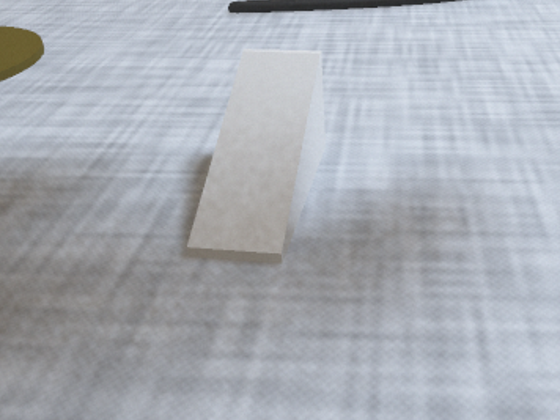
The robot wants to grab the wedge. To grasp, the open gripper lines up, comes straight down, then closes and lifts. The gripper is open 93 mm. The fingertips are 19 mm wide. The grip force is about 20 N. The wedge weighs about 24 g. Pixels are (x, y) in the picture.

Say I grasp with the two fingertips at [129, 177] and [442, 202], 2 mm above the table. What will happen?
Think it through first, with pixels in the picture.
Way in: clear.
The fingers overlap it by 21 mm from their tips.
Width at the pads: 24 mm
Once gripped, the pads press on it head-on.
Weight: about 24 g
Center of mass: [270, 145], 9 mm horizontally from the middle of where it's gripped
The pads can hold that.
Answer: It's held firmly, and lifts cleanly.
